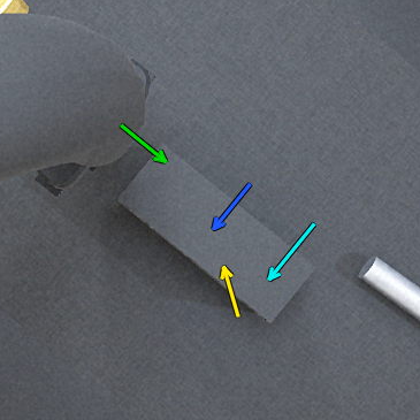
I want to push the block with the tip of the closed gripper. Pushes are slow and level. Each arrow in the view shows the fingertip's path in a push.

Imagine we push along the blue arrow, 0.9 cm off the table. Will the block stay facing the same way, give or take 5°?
Yes
